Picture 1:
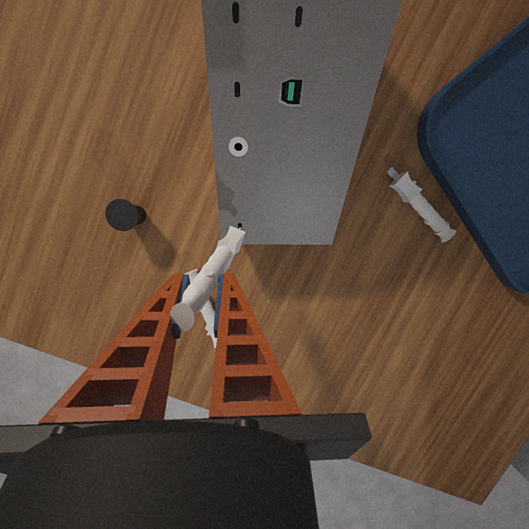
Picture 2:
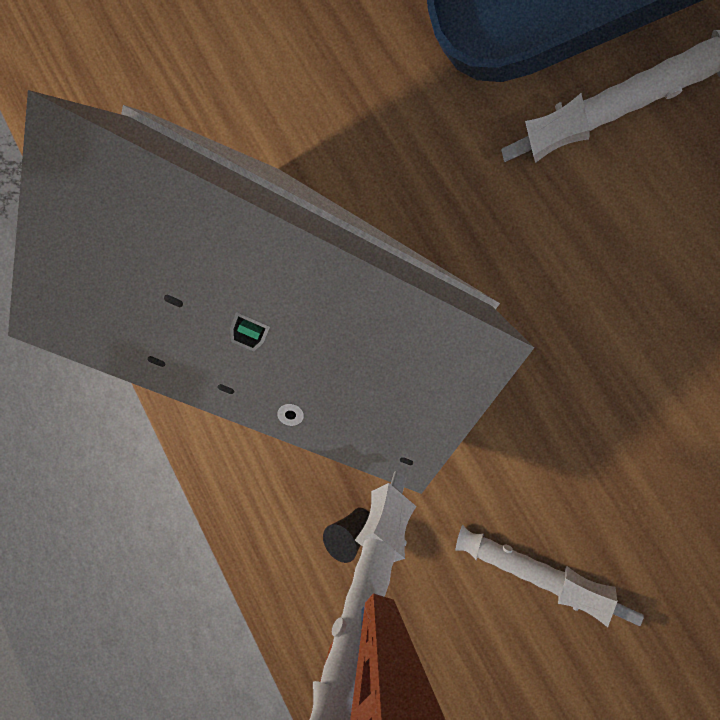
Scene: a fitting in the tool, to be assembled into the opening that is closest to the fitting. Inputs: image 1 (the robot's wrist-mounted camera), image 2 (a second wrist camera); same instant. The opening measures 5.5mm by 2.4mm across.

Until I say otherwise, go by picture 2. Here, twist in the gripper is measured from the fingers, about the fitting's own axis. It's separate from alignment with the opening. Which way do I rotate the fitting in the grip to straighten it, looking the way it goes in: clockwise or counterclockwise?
counterclockwise
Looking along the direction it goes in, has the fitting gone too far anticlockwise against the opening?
No
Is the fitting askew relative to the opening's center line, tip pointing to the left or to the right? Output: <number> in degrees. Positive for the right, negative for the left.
18
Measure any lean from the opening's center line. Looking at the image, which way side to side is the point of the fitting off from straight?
Right
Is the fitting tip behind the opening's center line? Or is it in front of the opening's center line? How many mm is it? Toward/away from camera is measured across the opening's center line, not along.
in front, 2 mm
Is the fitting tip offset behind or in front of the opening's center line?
in front
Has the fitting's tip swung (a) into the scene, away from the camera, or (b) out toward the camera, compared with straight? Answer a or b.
b
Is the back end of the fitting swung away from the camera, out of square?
Yes
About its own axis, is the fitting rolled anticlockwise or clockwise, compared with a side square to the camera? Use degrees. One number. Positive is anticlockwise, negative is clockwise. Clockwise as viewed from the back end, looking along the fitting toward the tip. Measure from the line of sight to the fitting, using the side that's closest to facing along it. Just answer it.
-34
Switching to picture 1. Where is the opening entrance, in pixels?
(239, 226)
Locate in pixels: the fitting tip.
(239, 231)
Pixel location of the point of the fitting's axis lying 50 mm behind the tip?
(204, 283)
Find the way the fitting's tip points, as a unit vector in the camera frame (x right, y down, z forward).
[0.20, -0.52, 0.83]
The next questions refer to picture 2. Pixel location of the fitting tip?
(400, 475)
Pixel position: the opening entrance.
(406, 461)
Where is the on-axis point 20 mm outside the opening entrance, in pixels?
(413, 504)
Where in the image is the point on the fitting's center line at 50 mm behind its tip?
(353, 642)
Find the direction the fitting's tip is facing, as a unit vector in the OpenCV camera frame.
[0.30, -0.54, 0.79]
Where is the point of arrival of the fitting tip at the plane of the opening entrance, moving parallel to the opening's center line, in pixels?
(397, 457)
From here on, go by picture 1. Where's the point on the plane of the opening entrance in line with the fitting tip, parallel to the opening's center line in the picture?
(240, 221)
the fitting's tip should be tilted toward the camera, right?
yes
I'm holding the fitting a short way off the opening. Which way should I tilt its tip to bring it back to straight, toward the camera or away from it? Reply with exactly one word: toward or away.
toward
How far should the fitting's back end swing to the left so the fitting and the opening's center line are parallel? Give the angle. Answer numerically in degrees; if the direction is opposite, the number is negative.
-15
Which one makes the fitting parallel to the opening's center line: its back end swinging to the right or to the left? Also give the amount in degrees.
right, 15 degrees
